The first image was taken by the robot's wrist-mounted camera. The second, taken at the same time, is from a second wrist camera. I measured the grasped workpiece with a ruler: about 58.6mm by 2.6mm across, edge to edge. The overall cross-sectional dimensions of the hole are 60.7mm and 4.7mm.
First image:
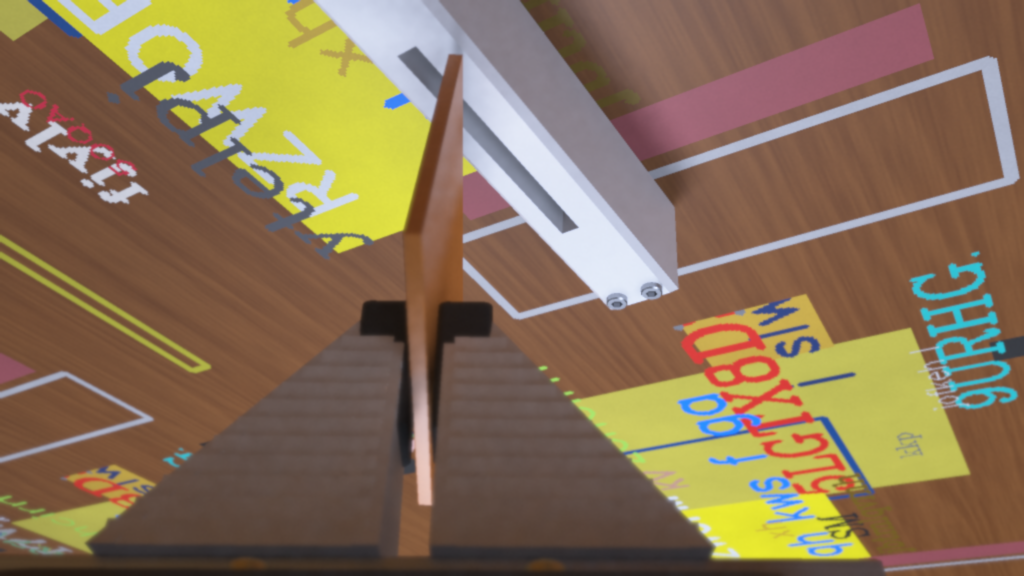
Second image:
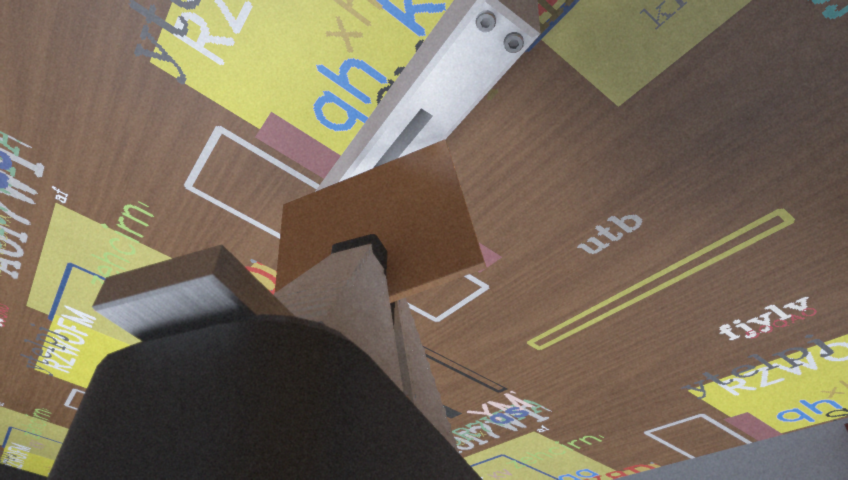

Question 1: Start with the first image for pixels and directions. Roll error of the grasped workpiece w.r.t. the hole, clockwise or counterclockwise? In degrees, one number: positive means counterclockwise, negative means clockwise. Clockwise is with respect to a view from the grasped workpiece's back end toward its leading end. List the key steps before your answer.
Across its leading end, its midline runs from (450, 188) to (463, 189)
Matched to the hole, that would run from (451, 191) to (461, 185)
So it's rolled about 35° clockwise
So: -35

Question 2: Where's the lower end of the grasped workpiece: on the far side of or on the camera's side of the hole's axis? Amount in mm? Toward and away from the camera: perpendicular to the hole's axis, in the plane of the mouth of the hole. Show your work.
The first image: leading end at (456, 188), hole at (497, 150)
The second image: leading end at (363, 175), hole at (379, 170)
Let g be the gap along the axis, d the offset away from the first image's camera, and s the offset to the right in the first image
s ≈ -7.3 mm
In the first image it looks 8.7 mm out along the axis: 0.71 g + 0.7 d + 0.02 s = 8.7
In the second image it looks -4.5 mm across the axis (right is positive): -0.87 d + 0.5 s = -4.5
Solving: g = 11.5 mm, d = 1.0 mm
So: 1.0 mm to the far side

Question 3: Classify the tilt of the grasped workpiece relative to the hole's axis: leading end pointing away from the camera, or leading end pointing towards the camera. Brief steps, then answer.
If it were straight, the grasped workpiece would be seen about 48° from end-on
It's seen about 33° from end-on
Its back end leans 48 - 33 = 15° towards the camera, so its leading end points away from the camera
So: away
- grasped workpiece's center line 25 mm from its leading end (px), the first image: (443, 262)
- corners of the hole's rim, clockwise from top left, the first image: (396, 56), (415, 45), (579, 227), (562, 233)
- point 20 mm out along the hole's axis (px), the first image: (488, 222)
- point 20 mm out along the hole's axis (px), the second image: (368, 208)
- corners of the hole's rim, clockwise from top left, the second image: (421, 107), (433, 115), (345, 220), (335, 214)
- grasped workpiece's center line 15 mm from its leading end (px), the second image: (366, 202)
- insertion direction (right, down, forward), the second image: [0.11, -0.72, 0.68]
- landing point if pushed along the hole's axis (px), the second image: (370, 154)
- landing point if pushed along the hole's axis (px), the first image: (462, 149)

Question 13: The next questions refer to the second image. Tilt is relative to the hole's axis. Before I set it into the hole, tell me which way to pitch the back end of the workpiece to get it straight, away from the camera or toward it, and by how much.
Away from the camera by 8°
